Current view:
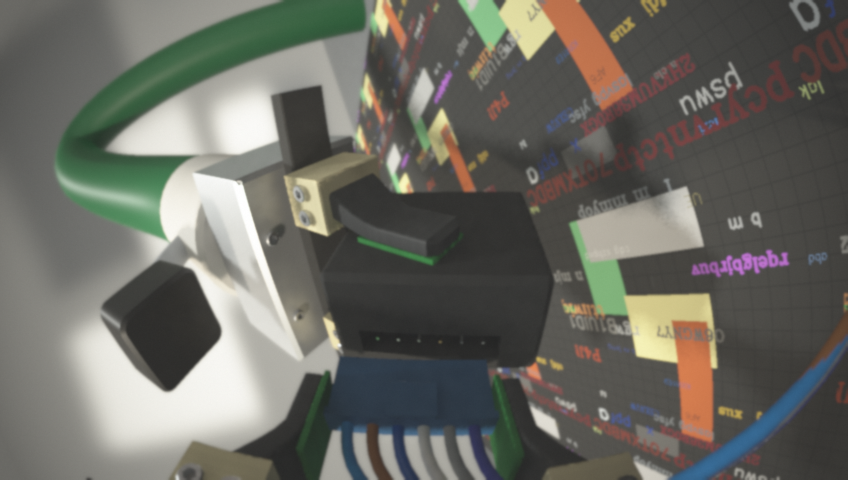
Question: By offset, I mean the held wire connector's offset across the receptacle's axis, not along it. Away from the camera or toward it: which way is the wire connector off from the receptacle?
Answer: away
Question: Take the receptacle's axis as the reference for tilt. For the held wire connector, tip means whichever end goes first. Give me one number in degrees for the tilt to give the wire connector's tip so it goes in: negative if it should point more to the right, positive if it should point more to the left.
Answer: -7°
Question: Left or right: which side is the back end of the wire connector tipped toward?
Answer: Right
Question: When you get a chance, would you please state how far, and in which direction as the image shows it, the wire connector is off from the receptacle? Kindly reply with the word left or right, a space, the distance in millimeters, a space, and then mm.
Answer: left 3.4 mm
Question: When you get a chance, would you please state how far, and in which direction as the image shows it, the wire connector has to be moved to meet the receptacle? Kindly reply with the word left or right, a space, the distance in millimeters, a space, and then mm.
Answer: right 3.4 mm
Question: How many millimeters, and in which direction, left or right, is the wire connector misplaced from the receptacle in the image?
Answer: 3.4 mm, left
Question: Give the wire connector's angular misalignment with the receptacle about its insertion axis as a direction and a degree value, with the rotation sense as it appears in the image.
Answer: clockwise 5 deg
